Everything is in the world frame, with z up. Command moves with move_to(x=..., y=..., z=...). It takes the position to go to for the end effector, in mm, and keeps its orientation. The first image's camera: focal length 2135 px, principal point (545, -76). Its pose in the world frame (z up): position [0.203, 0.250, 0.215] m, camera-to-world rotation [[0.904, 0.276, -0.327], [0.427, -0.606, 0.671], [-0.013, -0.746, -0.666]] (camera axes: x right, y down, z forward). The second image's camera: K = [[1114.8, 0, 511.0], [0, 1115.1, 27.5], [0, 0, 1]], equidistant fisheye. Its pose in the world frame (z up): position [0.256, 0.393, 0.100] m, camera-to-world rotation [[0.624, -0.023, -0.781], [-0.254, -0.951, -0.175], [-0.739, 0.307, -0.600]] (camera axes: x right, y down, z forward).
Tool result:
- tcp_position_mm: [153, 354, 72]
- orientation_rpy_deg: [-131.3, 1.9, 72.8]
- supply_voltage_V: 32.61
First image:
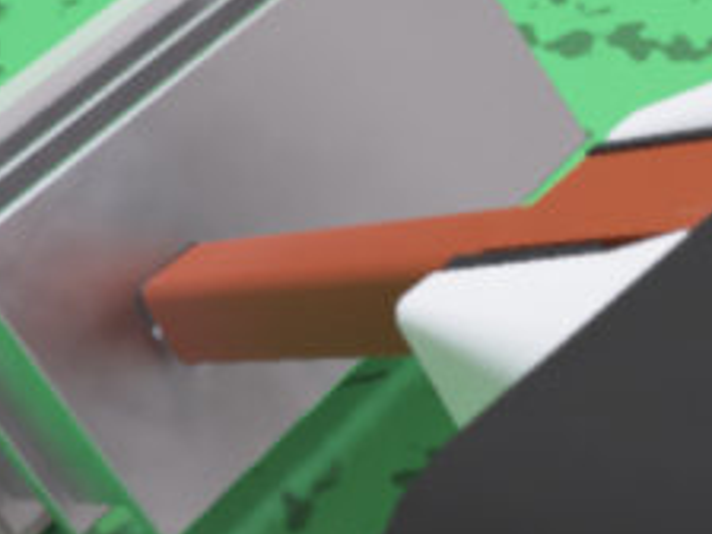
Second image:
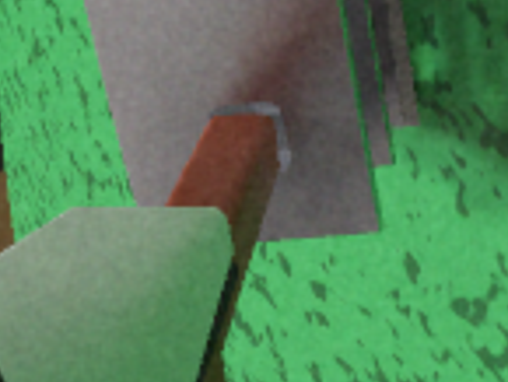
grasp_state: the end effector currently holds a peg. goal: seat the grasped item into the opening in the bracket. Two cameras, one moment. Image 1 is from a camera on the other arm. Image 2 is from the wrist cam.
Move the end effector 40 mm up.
move_to(x=153, y=354, z=112)
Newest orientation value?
[-131.3, 1.9, 72.8]
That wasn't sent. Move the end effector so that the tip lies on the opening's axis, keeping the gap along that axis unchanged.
move_to(x=154, y=354, z=71)
